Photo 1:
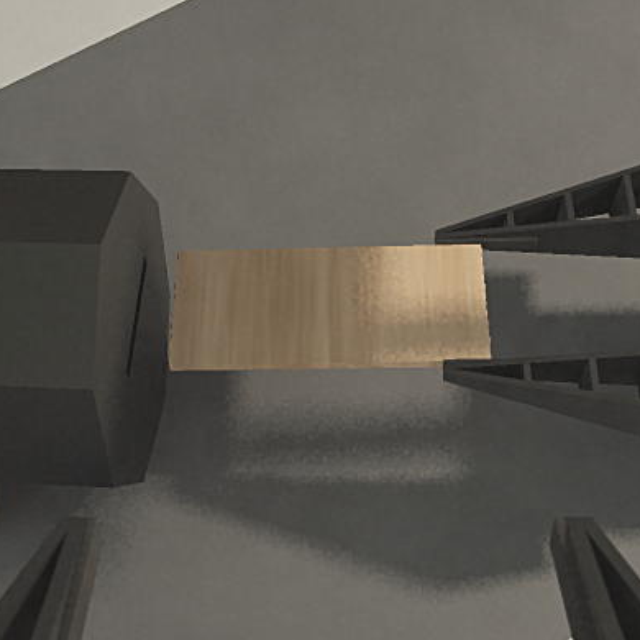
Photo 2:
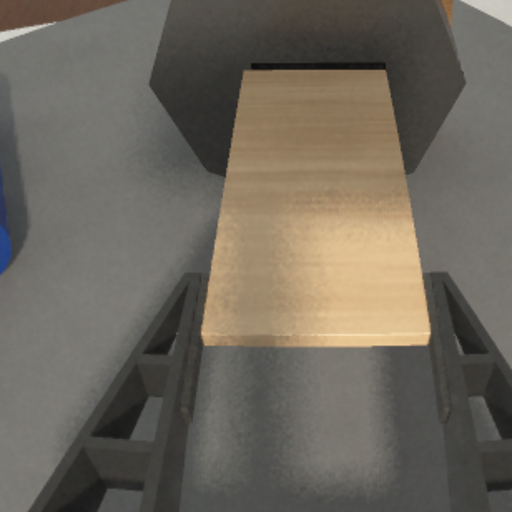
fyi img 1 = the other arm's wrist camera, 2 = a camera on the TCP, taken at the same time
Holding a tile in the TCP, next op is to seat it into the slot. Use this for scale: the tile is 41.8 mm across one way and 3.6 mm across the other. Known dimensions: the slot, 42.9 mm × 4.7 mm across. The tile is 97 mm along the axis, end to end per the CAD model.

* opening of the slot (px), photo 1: (136, 315)
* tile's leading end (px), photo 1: (174, 309)
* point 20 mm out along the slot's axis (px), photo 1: (198, 317)
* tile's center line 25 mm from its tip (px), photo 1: (253, 307)
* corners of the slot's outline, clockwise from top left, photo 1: (144, 254), (147, 262), (128, 378), (125, 371)
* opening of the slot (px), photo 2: (318, 69)
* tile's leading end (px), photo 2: (314, 74)
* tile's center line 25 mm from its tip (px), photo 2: (315, 121)
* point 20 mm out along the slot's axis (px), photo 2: (315, 102)
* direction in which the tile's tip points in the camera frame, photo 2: [0.03, -0.63, 0.78]
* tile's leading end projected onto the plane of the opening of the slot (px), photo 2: (316, 54)
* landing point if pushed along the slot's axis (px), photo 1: (133, 307)

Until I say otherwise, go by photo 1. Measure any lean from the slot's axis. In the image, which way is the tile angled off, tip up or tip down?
Tip down

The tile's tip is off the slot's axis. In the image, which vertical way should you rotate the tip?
Up

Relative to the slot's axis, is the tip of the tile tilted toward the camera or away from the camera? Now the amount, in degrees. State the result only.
1 deg toward

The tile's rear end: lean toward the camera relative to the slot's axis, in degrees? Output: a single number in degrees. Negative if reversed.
-1

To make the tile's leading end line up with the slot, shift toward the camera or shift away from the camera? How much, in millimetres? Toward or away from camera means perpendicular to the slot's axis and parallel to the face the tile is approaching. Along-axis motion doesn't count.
4.9 mm away

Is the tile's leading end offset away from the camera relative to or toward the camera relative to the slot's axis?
toward

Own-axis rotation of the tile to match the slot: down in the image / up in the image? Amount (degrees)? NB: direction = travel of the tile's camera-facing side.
2 deg down
